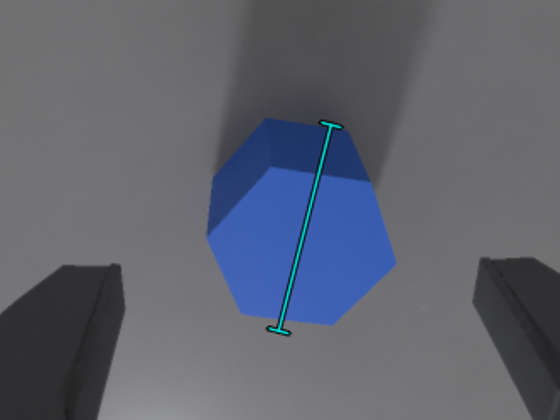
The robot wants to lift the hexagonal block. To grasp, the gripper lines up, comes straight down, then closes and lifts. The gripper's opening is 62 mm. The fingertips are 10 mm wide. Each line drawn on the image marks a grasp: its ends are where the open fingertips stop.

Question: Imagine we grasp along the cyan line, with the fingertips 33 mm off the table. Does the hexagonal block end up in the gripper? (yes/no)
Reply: yes
